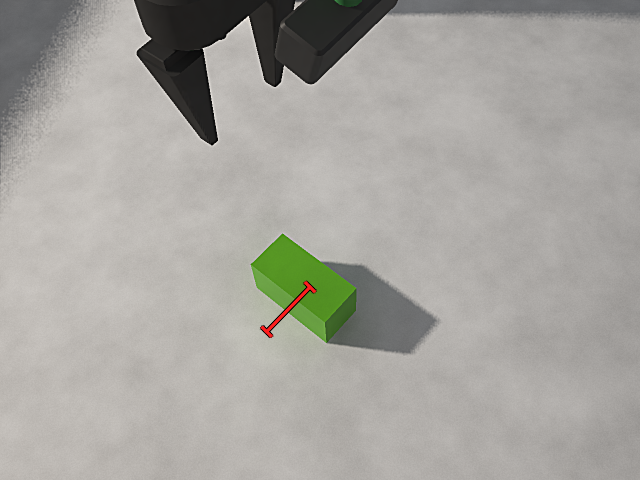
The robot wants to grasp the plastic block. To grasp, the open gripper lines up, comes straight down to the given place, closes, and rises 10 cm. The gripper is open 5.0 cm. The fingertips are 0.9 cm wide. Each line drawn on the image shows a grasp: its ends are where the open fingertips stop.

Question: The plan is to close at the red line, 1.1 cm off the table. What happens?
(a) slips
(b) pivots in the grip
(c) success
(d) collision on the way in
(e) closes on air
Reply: d

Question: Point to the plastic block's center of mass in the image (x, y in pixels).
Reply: (304, 287)
